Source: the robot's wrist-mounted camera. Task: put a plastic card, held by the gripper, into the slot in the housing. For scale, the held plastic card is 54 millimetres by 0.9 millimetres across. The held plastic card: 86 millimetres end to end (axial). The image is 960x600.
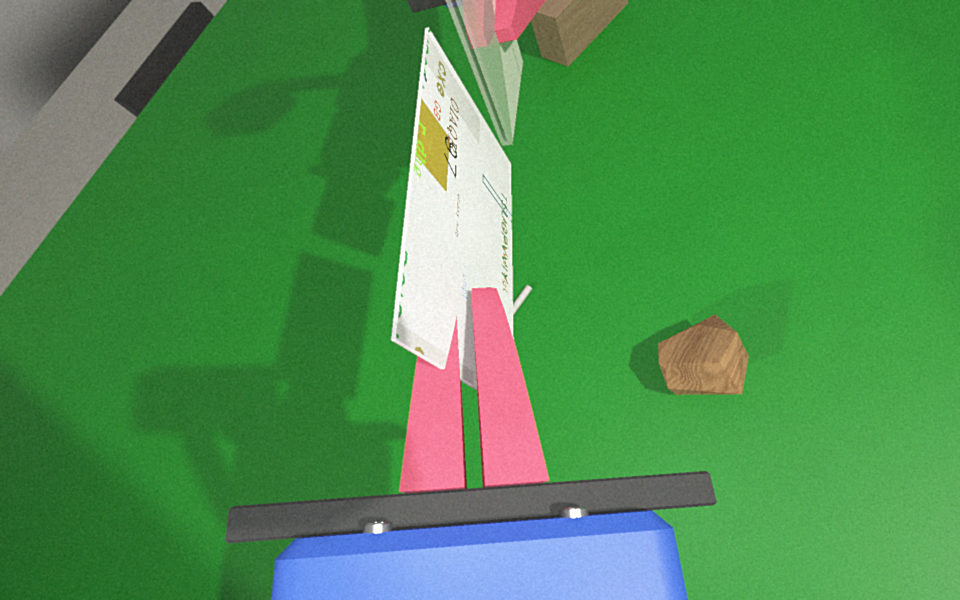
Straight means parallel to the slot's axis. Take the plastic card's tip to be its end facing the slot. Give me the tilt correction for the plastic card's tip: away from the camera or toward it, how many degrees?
Toward the camera, 2°

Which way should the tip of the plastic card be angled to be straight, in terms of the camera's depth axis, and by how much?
Toward the camera, 2°

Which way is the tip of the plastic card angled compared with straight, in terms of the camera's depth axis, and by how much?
Away from the camera, 2°

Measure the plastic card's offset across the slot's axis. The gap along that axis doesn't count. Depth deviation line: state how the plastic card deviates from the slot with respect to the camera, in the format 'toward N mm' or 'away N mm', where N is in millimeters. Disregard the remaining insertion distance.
toward 2.2 mm

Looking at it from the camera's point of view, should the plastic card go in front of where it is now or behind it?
behind

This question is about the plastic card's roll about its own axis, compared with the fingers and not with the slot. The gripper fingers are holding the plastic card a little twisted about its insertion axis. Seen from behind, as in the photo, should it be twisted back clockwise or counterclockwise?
Clockwise

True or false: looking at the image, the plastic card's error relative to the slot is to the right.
False

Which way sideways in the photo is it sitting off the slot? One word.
left

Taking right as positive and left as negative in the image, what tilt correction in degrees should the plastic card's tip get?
6°

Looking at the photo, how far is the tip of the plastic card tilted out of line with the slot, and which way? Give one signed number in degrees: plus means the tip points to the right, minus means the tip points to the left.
-6°

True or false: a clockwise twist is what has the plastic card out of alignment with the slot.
False

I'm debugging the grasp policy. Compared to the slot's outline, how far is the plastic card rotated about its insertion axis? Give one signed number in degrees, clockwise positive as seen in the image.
-8°

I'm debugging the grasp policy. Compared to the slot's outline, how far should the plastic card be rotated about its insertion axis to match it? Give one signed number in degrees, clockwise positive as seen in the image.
8°
